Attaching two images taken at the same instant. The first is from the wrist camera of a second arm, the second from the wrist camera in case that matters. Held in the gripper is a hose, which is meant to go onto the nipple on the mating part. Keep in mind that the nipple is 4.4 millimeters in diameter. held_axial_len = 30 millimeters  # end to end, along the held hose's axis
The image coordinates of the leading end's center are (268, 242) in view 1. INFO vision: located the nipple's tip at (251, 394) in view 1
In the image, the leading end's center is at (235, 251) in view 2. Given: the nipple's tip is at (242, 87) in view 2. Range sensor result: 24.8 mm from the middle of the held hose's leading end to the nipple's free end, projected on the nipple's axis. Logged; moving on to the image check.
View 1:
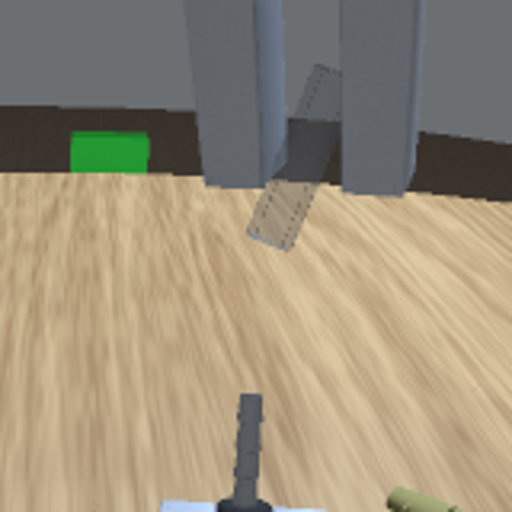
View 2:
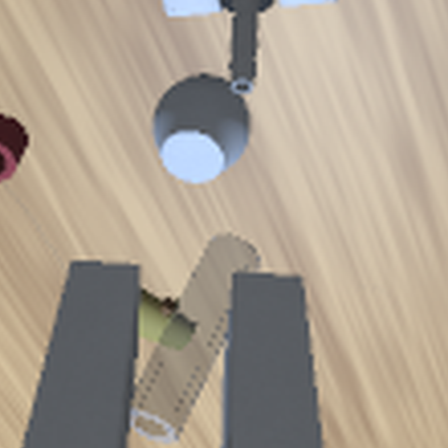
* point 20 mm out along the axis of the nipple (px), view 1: (259, 271)
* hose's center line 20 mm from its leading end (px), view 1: (313, 131)
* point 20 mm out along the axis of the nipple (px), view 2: (237, 197)
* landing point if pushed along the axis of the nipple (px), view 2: (242, 114)
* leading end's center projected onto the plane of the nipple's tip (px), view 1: (259, 389)
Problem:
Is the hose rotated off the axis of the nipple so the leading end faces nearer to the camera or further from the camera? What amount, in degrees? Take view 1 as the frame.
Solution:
further, 8°
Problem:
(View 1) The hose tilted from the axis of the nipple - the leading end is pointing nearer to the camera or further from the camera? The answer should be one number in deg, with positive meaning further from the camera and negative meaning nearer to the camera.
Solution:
8
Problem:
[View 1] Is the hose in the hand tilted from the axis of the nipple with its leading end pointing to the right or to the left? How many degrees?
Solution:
left, 18°
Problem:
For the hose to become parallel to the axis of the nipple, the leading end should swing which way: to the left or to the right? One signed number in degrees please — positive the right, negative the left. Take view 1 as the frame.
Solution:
18
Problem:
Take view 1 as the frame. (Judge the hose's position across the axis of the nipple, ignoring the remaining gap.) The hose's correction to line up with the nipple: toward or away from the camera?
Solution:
Toward
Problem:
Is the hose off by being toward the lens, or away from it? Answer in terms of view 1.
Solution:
Away from the lens, 7 mm.
